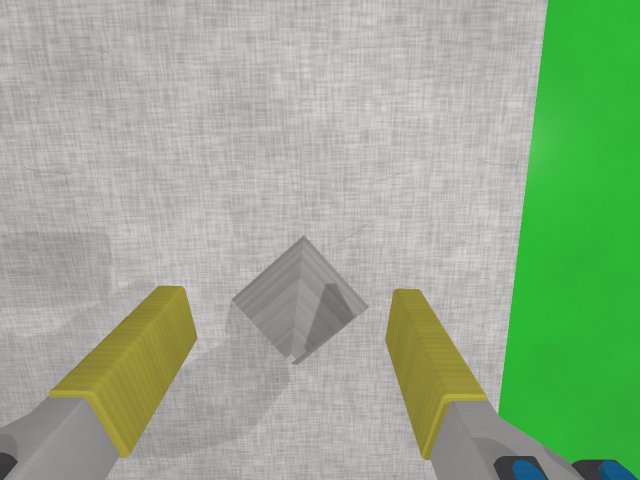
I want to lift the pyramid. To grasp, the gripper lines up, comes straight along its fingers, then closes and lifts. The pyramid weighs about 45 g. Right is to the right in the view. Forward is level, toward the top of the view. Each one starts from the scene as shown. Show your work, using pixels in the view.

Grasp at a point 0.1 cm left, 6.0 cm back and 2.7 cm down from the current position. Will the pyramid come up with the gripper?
Open fingertips: (225, 394) and (366, 395)
Their height above the table: 1.3 cm
Way in: clear.
Between the pads: nothing. They close 0.9 cm short of it.
Answer: No

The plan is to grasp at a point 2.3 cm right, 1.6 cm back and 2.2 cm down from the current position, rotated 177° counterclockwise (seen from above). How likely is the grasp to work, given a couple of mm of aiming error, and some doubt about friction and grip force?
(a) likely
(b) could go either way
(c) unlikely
Open fingertips: (264, 319) and (420, 329)
Their height above the table: 1.8 cm
Way in: a finger hits the pyramid at (259, 329).
Answer: c
